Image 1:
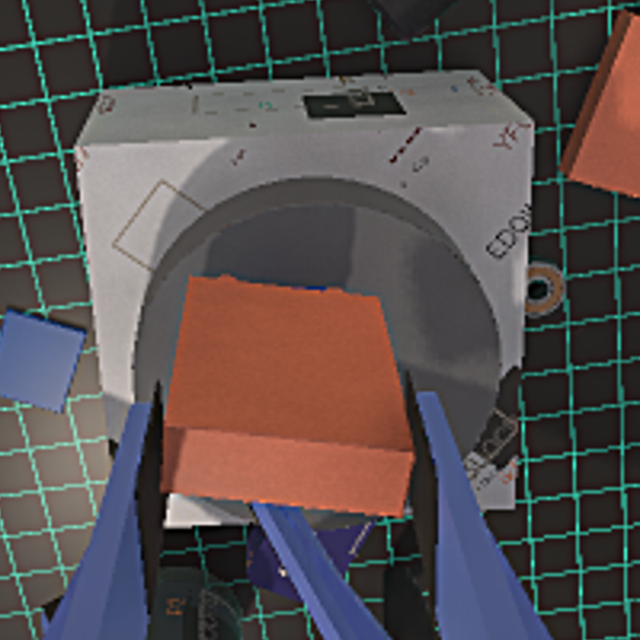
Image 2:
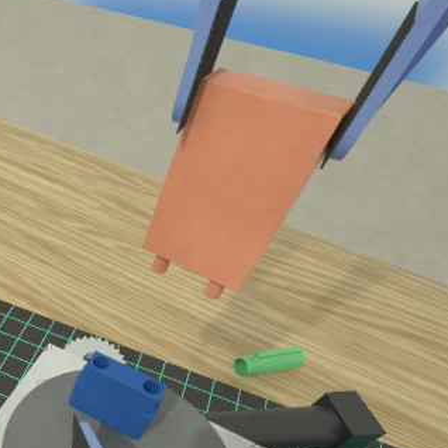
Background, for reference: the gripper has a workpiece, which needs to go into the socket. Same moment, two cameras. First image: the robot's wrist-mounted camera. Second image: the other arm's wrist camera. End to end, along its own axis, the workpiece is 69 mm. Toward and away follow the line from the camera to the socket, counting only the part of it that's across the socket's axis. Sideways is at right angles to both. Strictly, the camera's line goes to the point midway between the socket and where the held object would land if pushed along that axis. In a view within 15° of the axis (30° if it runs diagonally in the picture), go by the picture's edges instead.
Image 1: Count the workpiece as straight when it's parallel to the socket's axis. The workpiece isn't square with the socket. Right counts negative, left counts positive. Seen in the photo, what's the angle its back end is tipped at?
2°

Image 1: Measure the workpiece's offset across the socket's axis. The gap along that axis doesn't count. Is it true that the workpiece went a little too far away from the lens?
No

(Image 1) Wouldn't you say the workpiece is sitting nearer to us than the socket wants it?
Yes

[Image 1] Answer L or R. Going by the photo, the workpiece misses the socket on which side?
R

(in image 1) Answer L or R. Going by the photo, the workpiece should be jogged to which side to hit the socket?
L

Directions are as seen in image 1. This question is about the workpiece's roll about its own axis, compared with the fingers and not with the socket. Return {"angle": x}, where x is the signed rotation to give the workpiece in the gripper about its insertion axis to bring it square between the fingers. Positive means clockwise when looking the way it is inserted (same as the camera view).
{"angle": -9}

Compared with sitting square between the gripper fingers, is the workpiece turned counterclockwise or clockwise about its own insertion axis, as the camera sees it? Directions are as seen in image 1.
Clockwise

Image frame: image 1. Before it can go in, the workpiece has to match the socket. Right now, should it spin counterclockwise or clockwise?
counterclockwise
